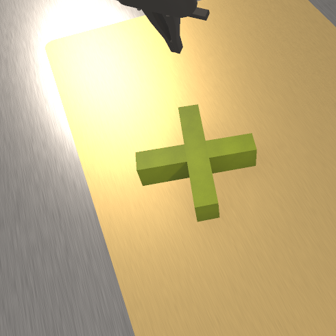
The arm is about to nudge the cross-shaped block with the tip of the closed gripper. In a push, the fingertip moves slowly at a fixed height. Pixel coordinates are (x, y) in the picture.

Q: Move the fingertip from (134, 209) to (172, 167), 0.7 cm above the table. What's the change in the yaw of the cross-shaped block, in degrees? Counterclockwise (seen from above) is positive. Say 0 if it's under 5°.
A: -16
